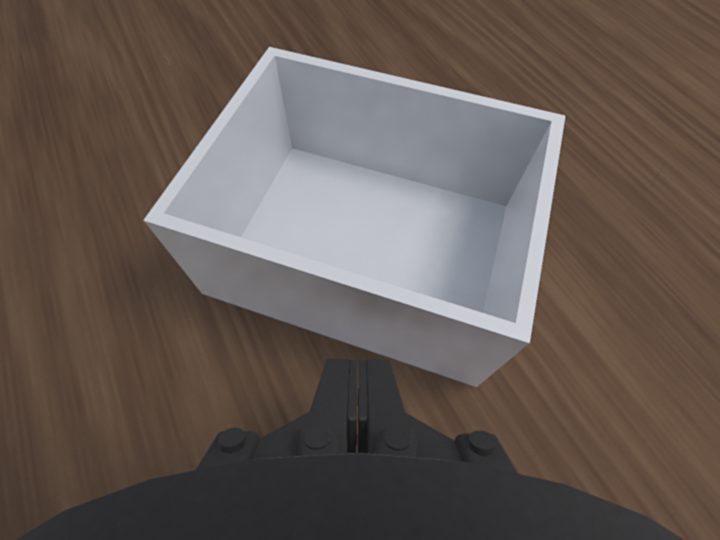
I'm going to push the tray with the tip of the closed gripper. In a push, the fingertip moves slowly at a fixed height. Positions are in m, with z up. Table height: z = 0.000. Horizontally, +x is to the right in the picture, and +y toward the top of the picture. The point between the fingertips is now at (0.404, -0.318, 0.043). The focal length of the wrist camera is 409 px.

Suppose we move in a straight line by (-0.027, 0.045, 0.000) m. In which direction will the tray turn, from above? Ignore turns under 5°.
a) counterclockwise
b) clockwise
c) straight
b

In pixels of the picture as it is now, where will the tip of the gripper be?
(270, 232)

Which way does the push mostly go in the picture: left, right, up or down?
up

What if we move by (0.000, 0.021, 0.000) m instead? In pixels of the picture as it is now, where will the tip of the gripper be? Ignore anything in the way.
(358, 305)

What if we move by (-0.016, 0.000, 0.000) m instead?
(294, 381)

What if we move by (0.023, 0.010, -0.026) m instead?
(429, 367)

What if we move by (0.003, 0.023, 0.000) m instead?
(368, 296)

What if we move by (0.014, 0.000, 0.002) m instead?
(413, 379)

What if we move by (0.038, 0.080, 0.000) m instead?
(467, 147)

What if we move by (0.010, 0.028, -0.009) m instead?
(390, 293)
